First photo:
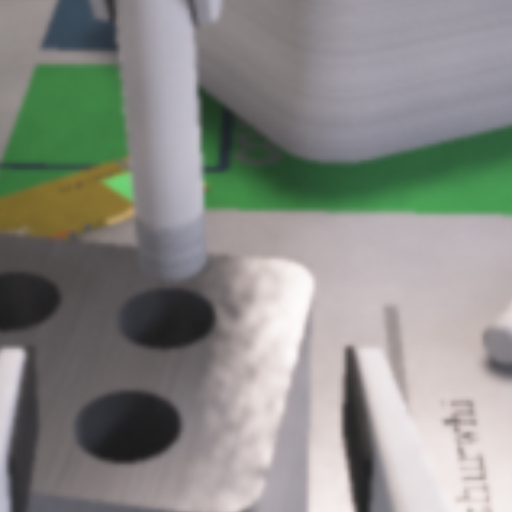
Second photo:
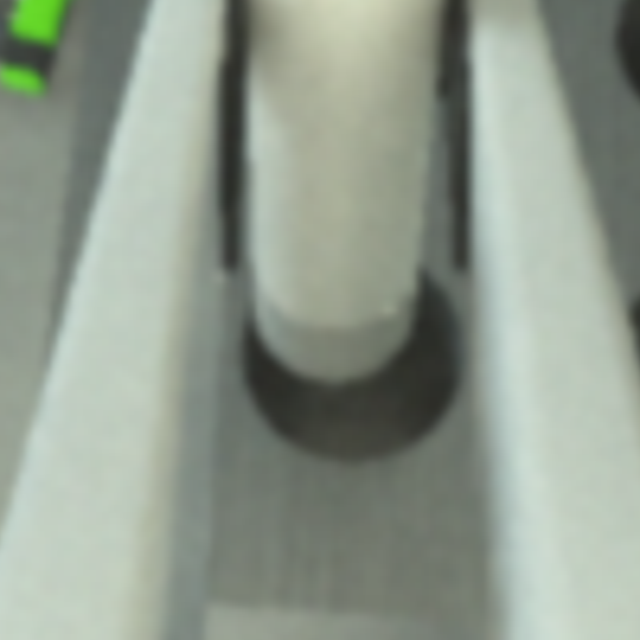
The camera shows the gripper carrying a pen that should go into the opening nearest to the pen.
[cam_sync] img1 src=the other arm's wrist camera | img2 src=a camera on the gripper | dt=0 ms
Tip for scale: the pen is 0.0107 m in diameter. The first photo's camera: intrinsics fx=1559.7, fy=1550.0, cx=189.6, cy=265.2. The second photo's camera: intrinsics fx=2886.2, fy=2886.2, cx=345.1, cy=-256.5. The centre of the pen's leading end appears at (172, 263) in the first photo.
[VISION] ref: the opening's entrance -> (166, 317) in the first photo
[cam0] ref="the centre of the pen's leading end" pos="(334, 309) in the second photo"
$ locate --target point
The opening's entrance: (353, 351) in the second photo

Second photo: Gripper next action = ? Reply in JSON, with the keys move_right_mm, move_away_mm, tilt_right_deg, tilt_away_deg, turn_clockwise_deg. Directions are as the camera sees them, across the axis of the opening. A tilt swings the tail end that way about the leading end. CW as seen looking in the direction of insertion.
{"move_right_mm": 1.3, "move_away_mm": 0.5, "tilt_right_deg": -1, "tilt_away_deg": -1, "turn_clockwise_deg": 0}
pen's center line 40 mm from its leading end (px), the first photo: (156, 41)
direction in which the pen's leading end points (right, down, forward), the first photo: [0.05, 0.79, 0.61]
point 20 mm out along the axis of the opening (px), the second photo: (353, 253)
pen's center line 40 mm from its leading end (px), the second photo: (343, 58)
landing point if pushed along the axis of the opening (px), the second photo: (334, 359)
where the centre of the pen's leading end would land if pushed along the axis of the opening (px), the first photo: (175, 316)
